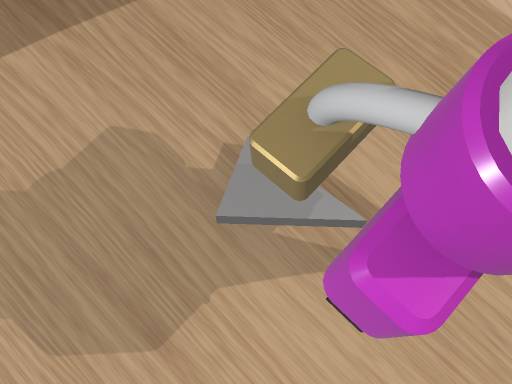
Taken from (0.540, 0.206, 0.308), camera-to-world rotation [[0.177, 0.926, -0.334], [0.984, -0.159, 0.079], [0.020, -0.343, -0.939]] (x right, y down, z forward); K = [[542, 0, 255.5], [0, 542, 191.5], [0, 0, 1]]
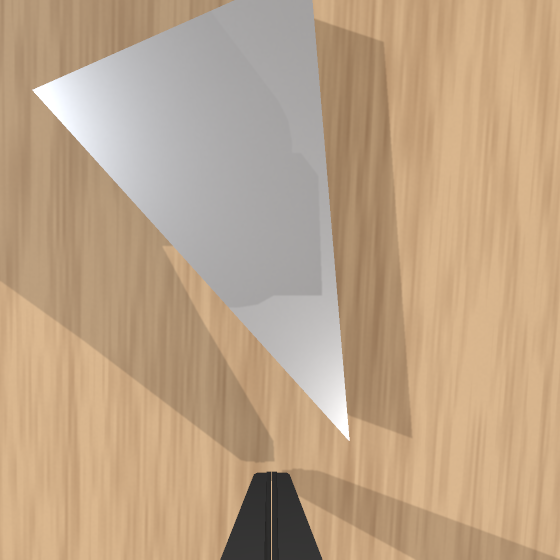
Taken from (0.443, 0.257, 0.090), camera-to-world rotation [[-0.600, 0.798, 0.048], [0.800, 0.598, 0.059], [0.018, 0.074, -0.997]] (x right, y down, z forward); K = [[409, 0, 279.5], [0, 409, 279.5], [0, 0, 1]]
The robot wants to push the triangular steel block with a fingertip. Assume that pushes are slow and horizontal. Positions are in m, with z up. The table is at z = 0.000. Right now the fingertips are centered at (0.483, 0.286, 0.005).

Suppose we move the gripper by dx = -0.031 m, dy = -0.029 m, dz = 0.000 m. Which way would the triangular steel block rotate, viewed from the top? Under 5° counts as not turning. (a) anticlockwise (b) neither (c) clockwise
a
